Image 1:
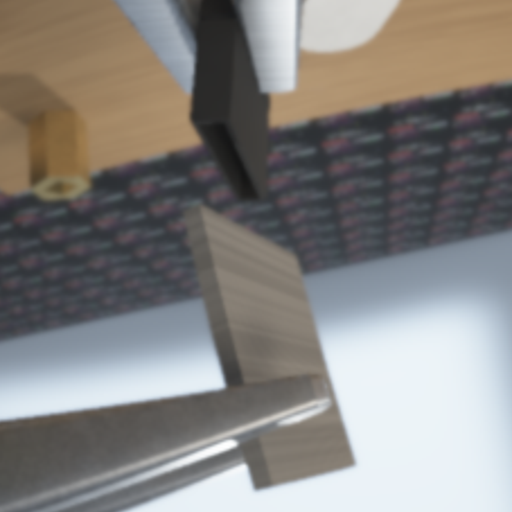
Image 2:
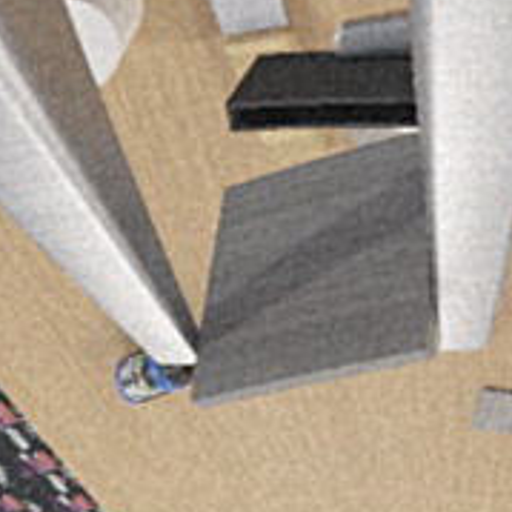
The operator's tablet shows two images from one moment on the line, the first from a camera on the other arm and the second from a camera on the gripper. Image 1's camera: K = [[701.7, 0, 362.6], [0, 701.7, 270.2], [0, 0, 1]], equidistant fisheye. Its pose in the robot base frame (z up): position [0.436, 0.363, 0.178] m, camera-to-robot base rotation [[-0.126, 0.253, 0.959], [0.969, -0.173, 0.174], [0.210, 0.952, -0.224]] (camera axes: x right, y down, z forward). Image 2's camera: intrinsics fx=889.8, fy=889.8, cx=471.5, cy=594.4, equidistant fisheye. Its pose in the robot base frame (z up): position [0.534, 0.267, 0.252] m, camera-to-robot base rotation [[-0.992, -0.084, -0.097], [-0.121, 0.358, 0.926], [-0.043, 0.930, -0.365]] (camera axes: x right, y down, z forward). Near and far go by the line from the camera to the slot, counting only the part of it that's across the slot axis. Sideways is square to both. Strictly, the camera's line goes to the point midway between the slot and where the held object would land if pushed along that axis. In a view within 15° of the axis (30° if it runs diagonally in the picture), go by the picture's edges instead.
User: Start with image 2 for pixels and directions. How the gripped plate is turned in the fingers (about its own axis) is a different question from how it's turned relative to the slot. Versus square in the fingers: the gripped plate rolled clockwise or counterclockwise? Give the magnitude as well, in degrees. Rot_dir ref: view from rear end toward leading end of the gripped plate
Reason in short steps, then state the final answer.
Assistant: Across its leading end, its midline runs from (228, 192) to (434, 132)
Square in the fingers, that would run from (216, 171) to (441, 156)
So it's rolled about 17° counterclockwise
Final answer: counterclockwise, 17 deg

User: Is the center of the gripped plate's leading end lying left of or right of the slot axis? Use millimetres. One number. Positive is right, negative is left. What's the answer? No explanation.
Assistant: 1.3

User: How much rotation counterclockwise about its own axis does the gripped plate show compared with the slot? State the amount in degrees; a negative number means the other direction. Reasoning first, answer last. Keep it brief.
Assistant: Across its leading end, its midline runs from (228, 192) to (434, 132)
Matched to the slot, that would run from (216, 171) to (441, 156)
So it's rolled about 17° counterclockwise
Final answer: 17

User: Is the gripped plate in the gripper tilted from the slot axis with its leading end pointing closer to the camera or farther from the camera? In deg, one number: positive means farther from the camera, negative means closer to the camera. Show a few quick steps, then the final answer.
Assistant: Leading end at (326, 161)
30 mm back along its center line: (311, 309)
If it were straight, that would be at (285, 267)
The difference has a component of 36.8 px farther from the camera
At about 5.49 px/mm, that's 36.8 / 5.49 = 6.7 mm
Its rear end leans asin(6.7 / 30) = 13° that way, so its leading end points closer to the camera
Final answer: -13

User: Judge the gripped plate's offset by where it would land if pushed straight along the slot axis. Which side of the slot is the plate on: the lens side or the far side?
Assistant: the far side

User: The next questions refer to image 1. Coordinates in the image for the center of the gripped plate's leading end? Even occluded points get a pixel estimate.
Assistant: (246, 235)

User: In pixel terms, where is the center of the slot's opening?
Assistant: (233, 166)

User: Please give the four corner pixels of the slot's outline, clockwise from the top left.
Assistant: (198, 124), (224, 123), (260, 199), (240, 199)

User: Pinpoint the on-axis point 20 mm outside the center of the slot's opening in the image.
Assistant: (228, 278)

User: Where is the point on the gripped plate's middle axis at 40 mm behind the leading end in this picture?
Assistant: (310, 465)

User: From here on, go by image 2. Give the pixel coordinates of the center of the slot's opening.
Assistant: (338, 113)

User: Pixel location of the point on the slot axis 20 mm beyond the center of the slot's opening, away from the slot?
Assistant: (314, 169)

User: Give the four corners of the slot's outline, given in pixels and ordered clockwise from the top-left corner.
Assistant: (230, 108), (450, 102), (450, 123), (234, 128)

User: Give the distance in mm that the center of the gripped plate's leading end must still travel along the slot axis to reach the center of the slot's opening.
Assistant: 12.5 mm

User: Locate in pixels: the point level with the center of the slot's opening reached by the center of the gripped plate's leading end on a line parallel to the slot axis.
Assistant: (341, 127)

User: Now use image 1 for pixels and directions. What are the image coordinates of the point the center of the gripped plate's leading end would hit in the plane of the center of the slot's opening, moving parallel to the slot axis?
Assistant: (249, 166)
